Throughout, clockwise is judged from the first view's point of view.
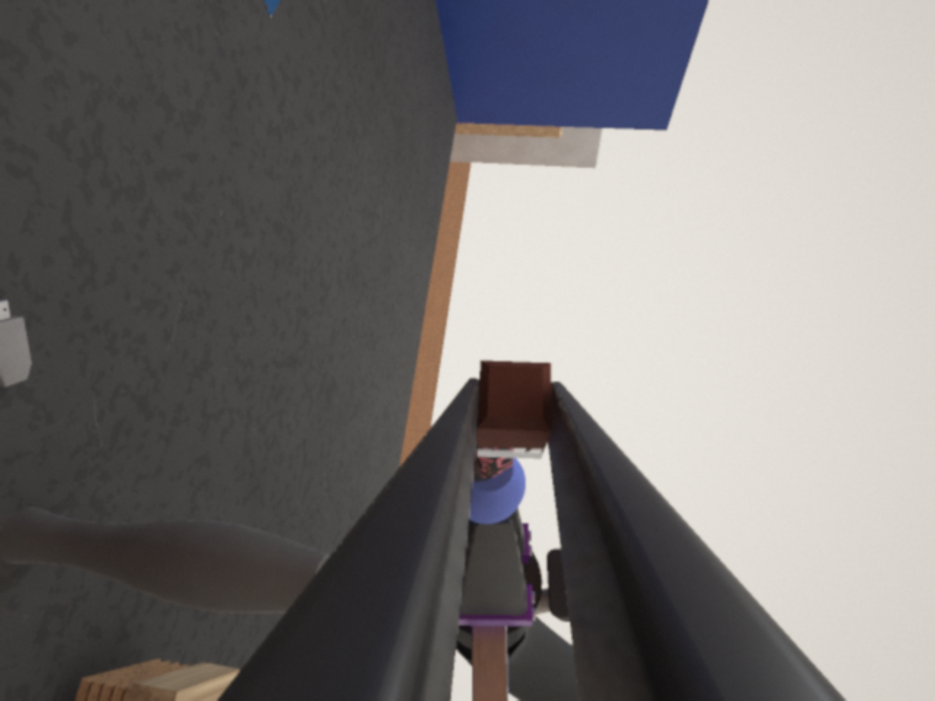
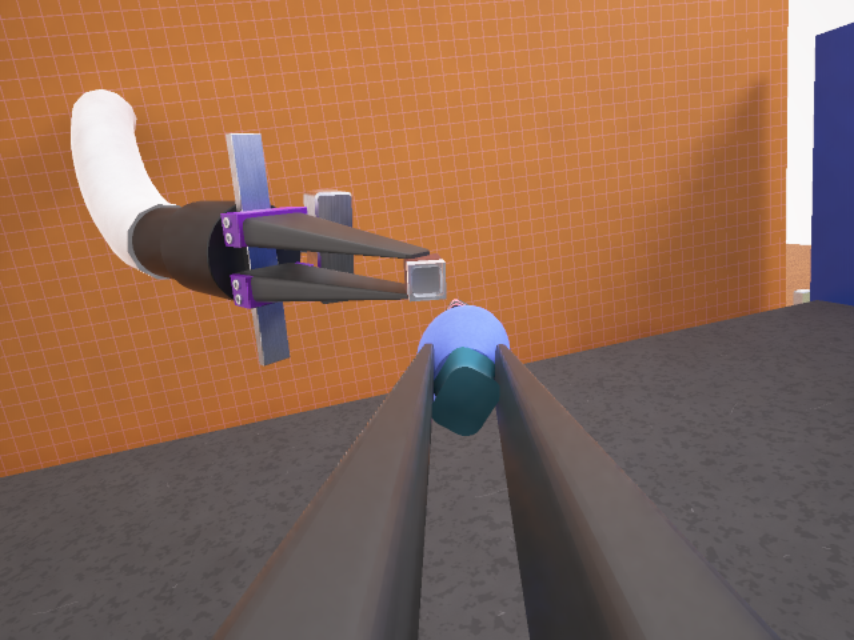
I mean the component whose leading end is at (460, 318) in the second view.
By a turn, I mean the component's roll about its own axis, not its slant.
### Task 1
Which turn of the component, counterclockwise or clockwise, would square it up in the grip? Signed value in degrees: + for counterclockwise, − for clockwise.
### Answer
-28.7

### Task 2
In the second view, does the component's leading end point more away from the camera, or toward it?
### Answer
away
